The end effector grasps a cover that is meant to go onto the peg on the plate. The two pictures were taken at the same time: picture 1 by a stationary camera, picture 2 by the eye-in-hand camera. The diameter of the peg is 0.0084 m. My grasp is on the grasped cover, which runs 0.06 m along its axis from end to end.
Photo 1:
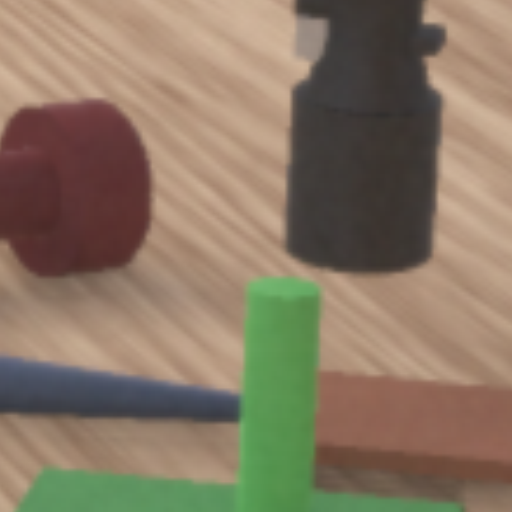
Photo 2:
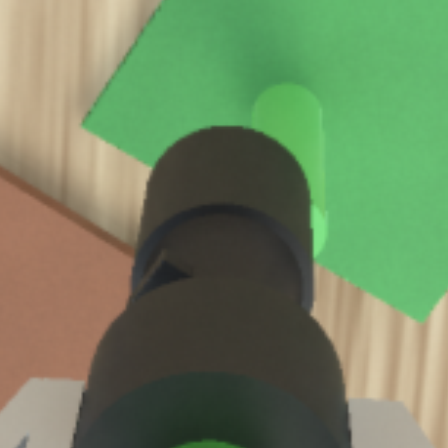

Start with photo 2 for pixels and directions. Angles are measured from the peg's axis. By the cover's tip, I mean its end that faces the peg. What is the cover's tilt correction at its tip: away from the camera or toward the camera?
The tip needs 3° toward the camera.

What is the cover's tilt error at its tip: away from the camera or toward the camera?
The tip is off by 3° away from the camera.

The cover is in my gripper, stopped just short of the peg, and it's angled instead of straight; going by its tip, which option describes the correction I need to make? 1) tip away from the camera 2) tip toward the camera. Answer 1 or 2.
2

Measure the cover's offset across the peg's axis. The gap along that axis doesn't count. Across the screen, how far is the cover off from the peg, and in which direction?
6.1 mm to the left

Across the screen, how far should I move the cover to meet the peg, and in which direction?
6.1 mm to the right

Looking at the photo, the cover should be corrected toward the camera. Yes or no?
No
